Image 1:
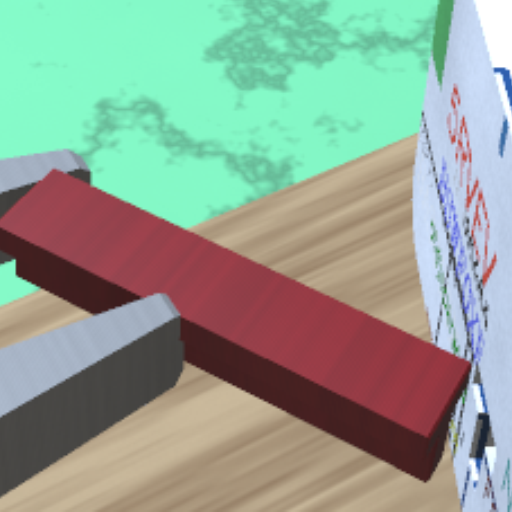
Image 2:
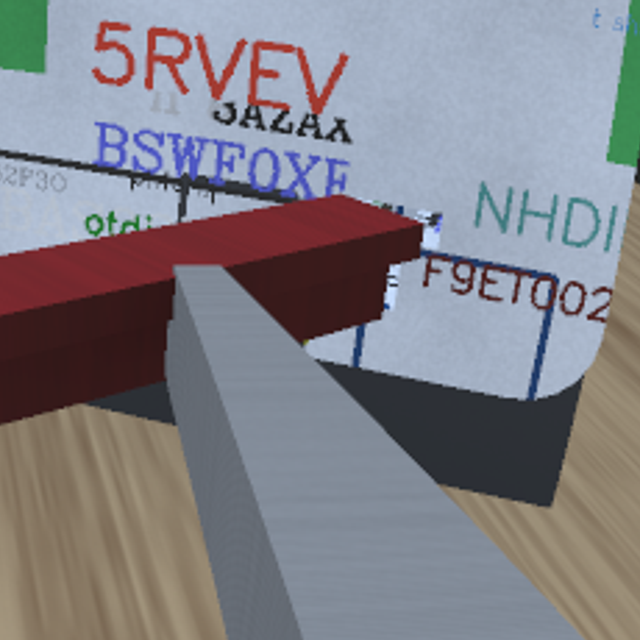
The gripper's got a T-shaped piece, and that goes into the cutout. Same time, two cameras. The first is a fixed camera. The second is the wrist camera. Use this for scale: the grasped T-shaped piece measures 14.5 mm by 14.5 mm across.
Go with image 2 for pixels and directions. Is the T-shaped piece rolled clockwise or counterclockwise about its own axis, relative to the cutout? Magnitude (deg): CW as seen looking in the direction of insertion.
Counterclockwise, 1°
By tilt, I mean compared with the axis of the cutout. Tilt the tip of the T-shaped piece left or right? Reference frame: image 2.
Left
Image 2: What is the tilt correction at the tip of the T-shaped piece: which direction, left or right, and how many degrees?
Left, 30°
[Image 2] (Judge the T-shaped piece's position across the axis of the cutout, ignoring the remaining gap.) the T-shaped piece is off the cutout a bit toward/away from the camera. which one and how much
toward, 0.9 mm
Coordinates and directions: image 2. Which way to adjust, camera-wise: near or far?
Far.
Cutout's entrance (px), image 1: (479, 440)
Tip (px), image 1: (443, 436)
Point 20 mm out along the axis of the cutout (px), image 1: (329, 441)
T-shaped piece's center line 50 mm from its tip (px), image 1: (126, 280)
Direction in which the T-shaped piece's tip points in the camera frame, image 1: [0.87, 0.33, -0.38]
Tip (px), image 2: (376, 260)
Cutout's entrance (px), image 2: (381, 256)
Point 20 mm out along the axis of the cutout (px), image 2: (356, 308)
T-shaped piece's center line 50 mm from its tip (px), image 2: (68, 333)
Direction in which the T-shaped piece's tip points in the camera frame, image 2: [0.84, -0.16, 0.52]
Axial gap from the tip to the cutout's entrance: 4.9 mm
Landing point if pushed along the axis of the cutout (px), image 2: (382, 249)
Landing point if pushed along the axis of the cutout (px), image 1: (480, 435)
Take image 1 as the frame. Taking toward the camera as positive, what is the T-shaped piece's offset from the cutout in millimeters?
0.8 mm
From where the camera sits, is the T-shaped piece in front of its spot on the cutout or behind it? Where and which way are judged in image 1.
in front
